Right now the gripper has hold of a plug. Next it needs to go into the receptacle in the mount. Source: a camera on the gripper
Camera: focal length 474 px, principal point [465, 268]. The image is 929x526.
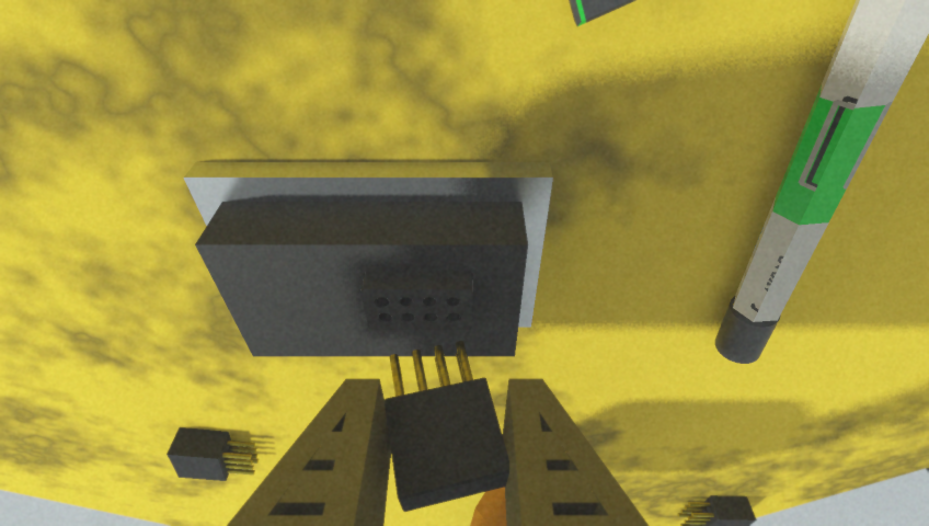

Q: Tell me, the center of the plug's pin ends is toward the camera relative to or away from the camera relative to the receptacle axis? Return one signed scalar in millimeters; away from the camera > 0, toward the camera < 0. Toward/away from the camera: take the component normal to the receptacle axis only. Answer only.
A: 8.5
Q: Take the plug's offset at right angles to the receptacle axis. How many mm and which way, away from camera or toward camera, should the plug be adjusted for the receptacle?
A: 8.5 mm toward the camera.
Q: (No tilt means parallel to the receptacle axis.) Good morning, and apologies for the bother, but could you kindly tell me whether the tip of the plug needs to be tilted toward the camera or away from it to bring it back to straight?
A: Away
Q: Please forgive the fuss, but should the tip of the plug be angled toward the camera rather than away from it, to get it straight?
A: No
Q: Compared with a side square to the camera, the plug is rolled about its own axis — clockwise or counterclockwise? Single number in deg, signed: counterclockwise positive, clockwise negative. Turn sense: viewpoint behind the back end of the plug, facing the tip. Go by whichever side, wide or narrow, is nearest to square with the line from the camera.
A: -3
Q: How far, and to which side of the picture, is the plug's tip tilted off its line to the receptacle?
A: 14° to the left
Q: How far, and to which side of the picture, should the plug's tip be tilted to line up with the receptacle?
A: 14° to the right
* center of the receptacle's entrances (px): [418, 310]
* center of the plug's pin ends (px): [427, 354]
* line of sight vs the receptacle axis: 49 deg
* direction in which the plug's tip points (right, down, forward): [-0.23, -0.77, 0.59]
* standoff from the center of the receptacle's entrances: 1.8 mm
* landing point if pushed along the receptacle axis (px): [428, 345]
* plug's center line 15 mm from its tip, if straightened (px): [421, 444]
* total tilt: 16 deg
